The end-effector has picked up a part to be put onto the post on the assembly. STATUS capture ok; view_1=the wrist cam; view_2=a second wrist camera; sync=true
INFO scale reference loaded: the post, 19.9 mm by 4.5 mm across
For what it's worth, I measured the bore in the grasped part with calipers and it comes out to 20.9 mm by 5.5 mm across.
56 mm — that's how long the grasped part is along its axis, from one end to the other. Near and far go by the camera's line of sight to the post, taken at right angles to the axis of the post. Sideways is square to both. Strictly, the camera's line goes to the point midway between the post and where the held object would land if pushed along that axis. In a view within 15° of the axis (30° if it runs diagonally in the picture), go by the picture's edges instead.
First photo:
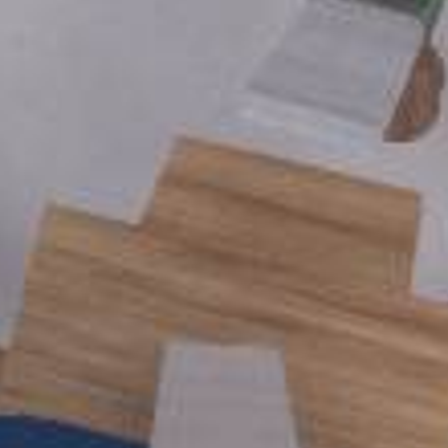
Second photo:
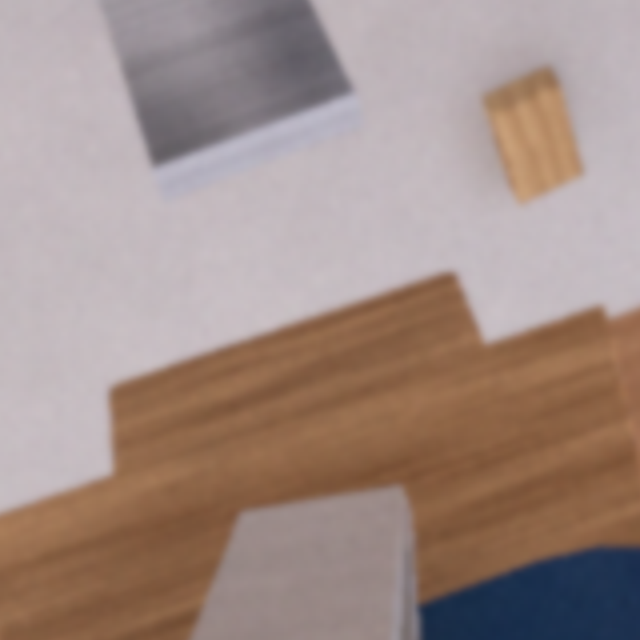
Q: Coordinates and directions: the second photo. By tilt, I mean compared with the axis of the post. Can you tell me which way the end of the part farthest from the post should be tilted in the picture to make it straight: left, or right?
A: Right
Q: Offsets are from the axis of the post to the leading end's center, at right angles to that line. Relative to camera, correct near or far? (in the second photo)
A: Near
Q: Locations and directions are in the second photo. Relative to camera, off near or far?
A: Far
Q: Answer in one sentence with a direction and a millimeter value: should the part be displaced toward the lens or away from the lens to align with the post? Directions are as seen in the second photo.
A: It should be displaced 3 mm toward the lens.
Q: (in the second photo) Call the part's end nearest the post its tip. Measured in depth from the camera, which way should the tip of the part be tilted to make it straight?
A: Toward the camera
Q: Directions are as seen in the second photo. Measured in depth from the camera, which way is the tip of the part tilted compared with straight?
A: Away from the camera
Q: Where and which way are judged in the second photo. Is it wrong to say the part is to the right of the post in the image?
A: Yes
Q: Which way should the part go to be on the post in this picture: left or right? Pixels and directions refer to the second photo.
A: right
